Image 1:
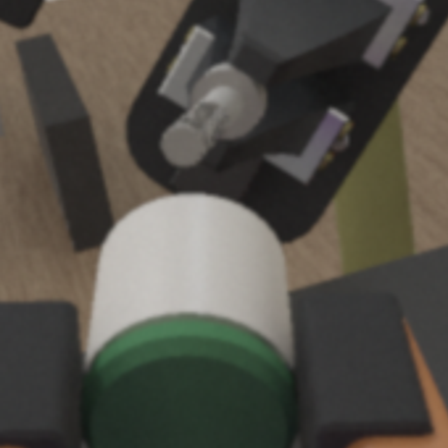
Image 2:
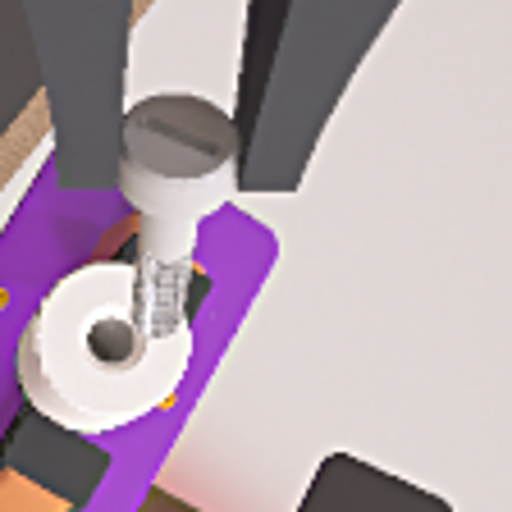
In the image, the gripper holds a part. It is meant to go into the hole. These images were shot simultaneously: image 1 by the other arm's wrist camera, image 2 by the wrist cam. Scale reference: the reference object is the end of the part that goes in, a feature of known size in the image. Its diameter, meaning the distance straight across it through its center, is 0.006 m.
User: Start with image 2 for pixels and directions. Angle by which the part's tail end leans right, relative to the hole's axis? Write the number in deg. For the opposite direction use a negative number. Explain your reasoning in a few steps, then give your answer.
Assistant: Tip at (156, 318)
30 mm back along its center line: (176, 158)
If it were straight, that would be at (229, 258)
The difference has a component of 44.5 px left
At about 10.45 px/mm, that's 44.5 / 10.45 = 4.3 mm
Its tail end leans asin(4.3 / 30) = 8° that way, so its tip points right
Answer: -8

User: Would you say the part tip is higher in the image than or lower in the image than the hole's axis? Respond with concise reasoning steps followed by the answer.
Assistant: Tip at (156, 318), hole at (113, 338)
Gap along the axis ≈ 25.9 mm
Pushed straight in, it lands at (113, 353)
Its miss has a component of 14.6 px down in the image
Scale that way ≈ 7.28 px/mm
Offset = 14.6 / 7.28 = 2.0 mm
Answer: Lower

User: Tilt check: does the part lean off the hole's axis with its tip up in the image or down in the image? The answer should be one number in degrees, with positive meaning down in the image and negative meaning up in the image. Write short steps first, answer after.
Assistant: Tip at (156, 318)
30 mm back along its center line: (176, 158)
If it were straight, that would be at (229, 258)
The difference has a component of 103.7 px up in the image
At about 10.35 px/mm, that's 103.7 / 10.35 = 10.0 mm
Its tail end leans asin(10.0 / 30) = 19° that way, so its tip points down in the image
Answer: 19

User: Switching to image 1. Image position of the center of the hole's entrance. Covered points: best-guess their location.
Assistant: (192, 270)

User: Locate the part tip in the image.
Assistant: (182, 146)

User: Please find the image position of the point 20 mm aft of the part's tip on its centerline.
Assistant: (214, 114)

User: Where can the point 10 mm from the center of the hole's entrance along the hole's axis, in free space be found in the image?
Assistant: (193, 220)

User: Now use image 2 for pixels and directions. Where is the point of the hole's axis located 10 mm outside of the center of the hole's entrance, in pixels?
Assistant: (128, 325)

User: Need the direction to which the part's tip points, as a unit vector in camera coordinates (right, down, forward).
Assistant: [0.00, 0.42, 0.91]

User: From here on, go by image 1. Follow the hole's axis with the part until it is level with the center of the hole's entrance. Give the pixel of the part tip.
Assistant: (177, 263)
